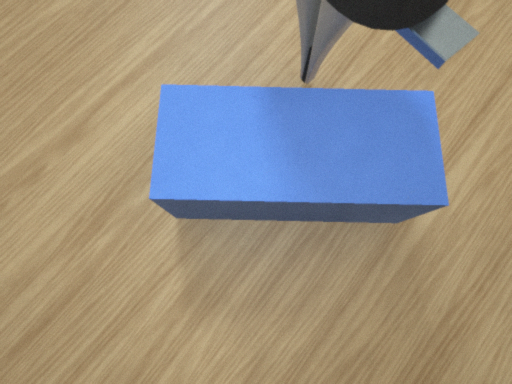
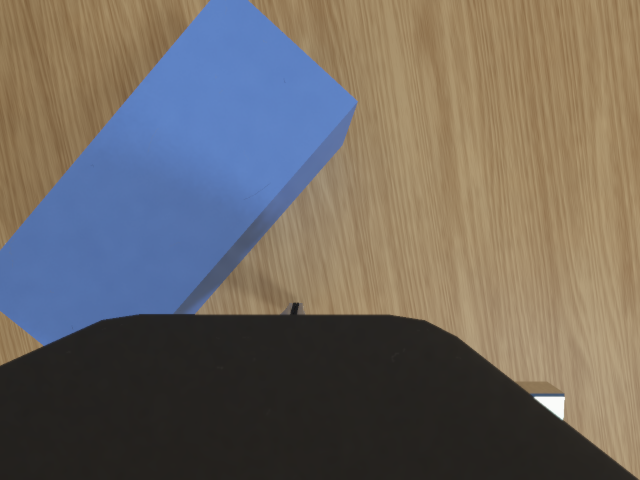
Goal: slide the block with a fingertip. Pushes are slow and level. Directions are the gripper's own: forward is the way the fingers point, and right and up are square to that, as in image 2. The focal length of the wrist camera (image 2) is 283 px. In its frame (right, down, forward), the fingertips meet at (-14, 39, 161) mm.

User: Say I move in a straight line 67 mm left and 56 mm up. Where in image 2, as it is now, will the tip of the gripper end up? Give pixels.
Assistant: (176, 208)

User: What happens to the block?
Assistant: It slides, and turns clockwise by about 40° (seen from above).

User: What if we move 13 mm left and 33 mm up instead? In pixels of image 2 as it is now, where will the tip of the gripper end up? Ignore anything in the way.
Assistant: (273, 252)

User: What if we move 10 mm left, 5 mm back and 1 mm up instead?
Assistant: (276, 310)
